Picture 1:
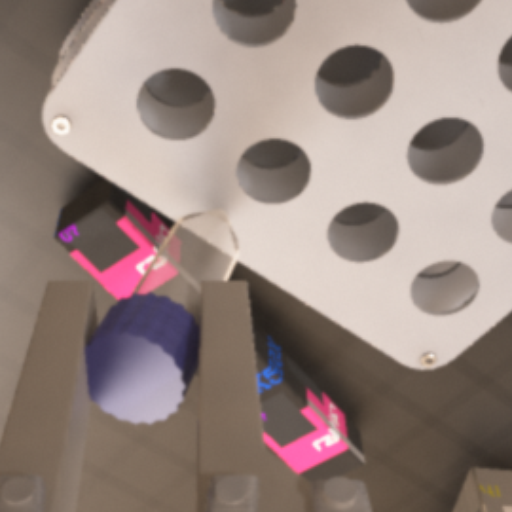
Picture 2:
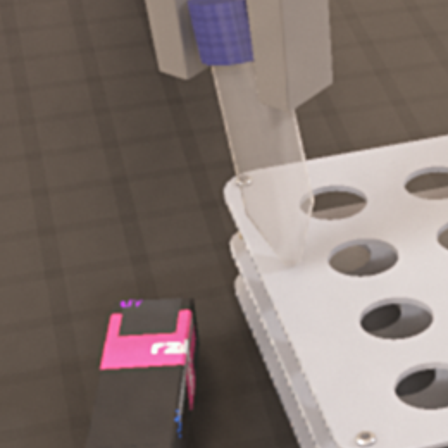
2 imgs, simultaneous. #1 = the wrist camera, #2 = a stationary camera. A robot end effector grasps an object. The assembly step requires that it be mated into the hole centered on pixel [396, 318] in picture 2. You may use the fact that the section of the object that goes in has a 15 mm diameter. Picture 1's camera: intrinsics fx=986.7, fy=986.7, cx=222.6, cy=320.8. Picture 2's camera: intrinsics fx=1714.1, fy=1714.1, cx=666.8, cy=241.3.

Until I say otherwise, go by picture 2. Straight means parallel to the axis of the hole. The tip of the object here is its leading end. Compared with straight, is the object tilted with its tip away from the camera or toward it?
It's tilted with its tip toward the camera.
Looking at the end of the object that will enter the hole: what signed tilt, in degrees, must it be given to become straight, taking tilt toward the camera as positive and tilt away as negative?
-13.1°
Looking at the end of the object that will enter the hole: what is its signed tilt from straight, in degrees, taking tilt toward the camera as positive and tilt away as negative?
13.1°
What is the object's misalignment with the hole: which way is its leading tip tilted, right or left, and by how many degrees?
Right, 7.0 degrees
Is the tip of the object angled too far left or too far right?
Too far right
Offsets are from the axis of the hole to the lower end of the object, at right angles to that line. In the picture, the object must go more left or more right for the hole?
More right
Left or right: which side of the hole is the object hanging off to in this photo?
left
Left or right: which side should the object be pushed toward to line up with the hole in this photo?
right
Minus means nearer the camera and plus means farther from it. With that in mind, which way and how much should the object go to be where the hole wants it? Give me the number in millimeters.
-24.0 mm
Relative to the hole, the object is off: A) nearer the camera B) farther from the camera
B
